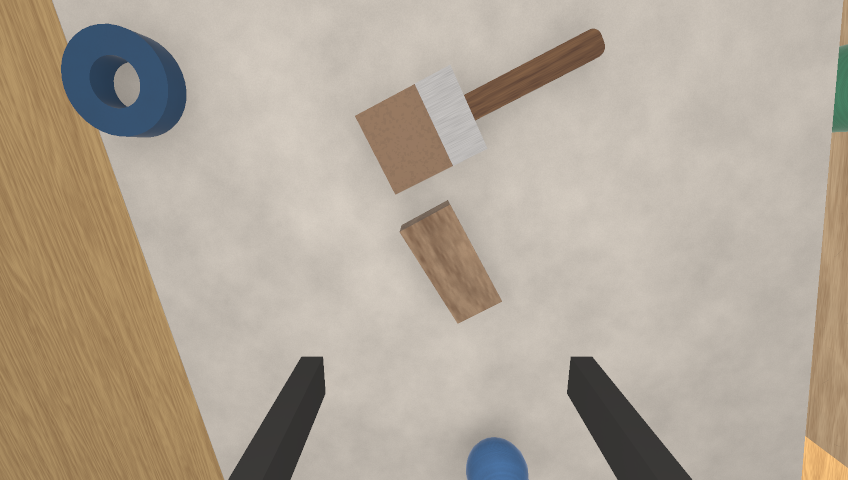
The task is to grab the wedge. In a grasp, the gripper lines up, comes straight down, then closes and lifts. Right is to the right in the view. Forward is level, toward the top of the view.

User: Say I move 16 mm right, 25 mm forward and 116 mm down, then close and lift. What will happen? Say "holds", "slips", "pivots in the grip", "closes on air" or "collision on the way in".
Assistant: holds

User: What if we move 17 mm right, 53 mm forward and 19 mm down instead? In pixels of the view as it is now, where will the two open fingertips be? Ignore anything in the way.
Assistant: (364, 249) and (599, 249)

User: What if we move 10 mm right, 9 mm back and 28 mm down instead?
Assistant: (359, 358) and (566, 358)
